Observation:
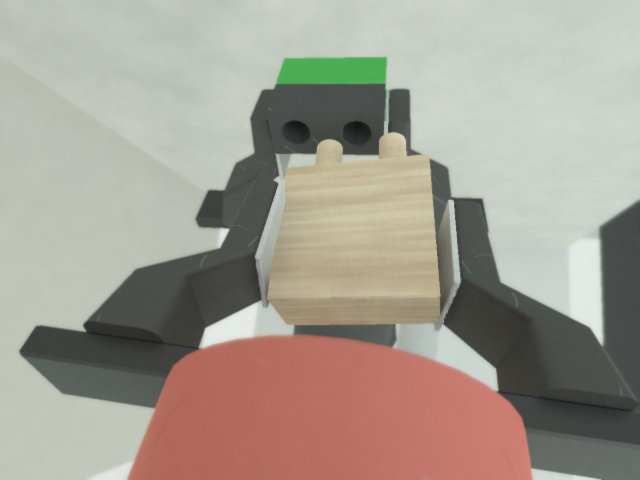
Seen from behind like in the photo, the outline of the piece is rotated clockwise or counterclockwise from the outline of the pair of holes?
counterclockwise
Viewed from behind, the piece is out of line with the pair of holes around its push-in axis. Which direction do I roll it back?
Clockwise
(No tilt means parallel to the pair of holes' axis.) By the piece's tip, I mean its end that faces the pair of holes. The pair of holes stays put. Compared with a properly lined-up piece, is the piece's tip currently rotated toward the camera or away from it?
The tip is rotated 6.4° toward the camera.
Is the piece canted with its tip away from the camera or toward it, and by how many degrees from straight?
Tip toward the camera, 6.4°
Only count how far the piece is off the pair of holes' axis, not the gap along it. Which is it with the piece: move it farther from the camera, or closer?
Move it farther from the camera, 1 mm.
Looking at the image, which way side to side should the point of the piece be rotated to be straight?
Right
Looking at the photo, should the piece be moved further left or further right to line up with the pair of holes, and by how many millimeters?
Further left, 10 mm
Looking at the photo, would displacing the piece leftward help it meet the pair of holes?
Yes
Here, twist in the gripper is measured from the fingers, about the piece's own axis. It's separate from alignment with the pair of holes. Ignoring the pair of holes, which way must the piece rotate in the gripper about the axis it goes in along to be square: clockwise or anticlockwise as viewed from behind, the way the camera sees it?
clockwise
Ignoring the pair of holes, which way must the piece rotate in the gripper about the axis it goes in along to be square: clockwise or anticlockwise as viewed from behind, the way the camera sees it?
clockwise
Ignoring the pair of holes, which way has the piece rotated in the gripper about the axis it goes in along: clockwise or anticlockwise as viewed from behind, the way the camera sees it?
anticlockwise
